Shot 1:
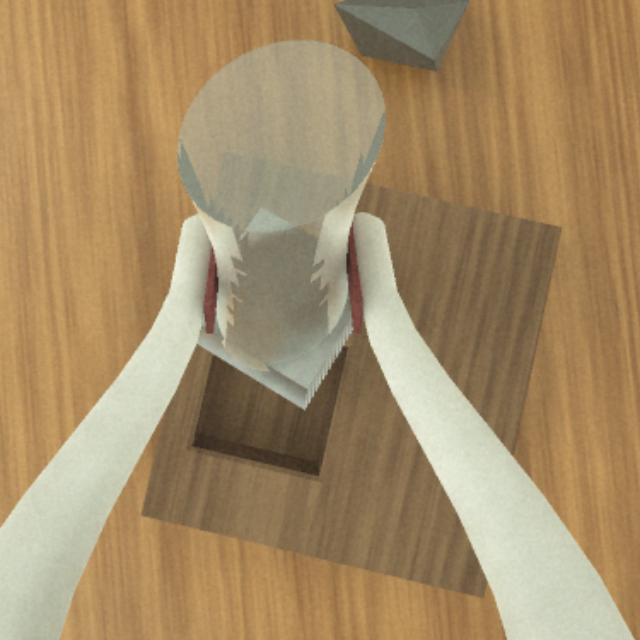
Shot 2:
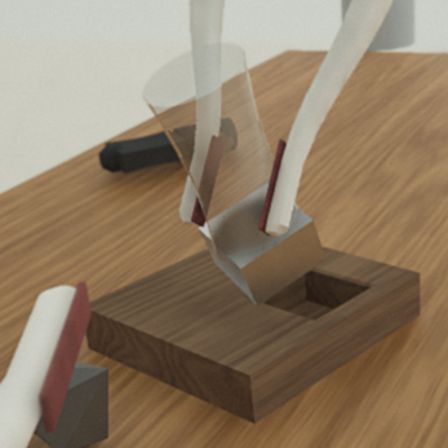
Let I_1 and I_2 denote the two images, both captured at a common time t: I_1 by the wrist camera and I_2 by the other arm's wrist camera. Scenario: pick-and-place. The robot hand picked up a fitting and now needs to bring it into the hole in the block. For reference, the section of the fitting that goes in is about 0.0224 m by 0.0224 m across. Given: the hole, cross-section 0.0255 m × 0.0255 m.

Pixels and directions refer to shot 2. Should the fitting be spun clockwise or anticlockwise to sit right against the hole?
anticlockwise
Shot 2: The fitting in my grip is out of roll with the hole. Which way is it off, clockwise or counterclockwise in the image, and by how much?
Clockwise, by 19°.
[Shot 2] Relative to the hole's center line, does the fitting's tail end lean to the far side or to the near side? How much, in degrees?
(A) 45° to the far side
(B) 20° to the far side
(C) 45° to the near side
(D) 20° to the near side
D
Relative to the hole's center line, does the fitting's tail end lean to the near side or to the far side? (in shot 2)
near side
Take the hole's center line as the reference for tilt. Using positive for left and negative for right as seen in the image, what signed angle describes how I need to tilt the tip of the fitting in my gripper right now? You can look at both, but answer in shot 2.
13°
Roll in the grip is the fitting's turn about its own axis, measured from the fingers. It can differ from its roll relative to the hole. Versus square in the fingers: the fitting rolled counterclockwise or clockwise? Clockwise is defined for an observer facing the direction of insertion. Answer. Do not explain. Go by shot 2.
clockwise
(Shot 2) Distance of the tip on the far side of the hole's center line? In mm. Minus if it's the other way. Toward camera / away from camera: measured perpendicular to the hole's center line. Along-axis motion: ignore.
-11.6
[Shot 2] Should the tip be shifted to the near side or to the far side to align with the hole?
far side
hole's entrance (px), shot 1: [269, 397]
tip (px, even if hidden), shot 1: [283, 324]
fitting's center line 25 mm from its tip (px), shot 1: [282, 266]
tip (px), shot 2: [270, 263]
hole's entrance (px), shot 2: [309, 290]
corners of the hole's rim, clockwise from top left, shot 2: [246, 295], [304, 265], [371, 285], [314, 318]
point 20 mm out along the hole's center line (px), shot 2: [305, 225]
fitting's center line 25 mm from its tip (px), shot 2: [242, 193]
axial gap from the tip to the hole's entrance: 14.1 mm
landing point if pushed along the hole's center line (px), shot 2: [274, 311]
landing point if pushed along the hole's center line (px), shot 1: [284, 318]
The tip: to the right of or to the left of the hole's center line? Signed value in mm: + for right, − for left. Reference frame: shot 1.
2.9
